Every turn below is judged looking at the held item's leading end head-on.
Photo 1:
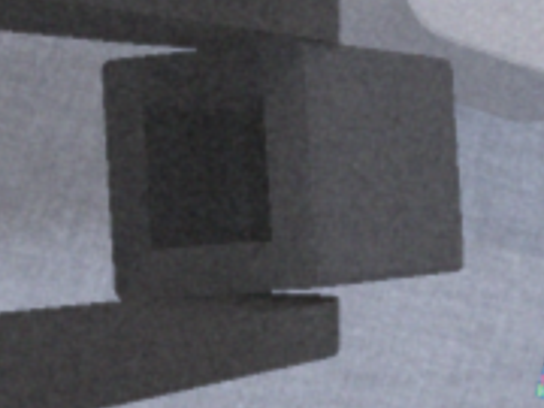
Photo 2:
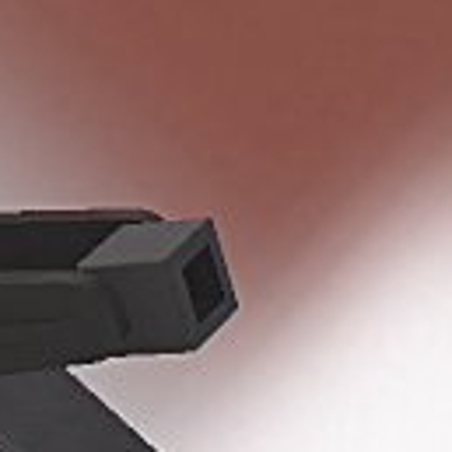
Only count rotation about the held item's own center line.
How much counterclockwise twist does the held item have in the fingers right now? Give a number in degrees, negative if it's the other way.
-4
